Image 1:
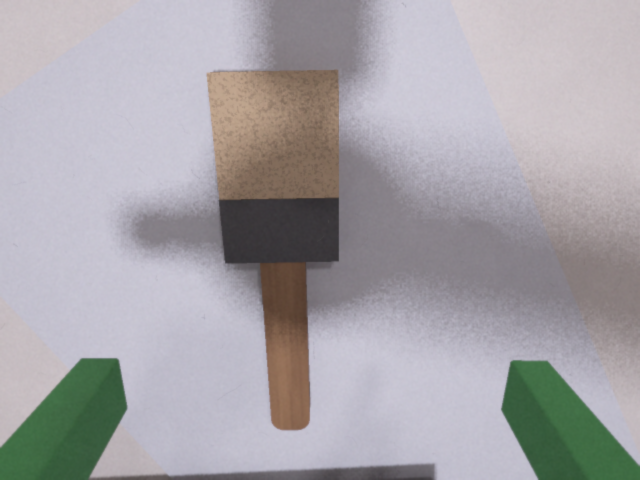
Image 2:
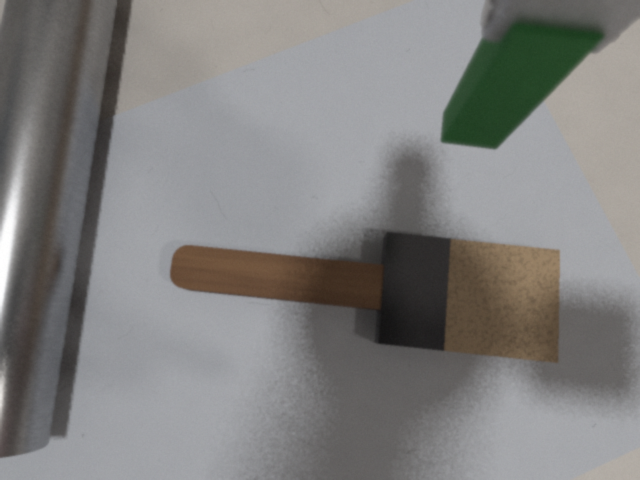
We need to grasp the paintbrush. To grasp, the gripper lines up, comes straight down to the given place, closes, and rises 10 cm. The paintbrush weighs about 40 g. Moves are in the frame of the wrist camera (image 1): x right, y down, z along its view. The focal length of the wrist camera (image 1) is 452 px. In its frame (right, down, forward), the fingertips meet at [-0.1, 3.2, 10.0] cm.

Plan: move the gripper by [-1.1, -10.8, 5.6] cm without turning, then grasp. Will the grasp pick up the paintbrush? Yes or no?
No

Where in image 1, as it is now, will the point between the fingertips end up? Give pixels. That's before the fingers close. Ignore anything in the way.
[283, 20]

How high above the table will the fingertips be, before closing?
0.4 cm

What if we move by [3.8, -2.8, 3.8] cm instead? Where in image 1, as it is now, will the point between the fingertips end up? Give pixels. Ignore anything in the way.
[440, 252]

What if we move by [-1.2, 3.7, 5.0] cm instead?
[281, 447]

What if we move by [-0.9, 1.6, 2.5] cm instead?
[281, 415]
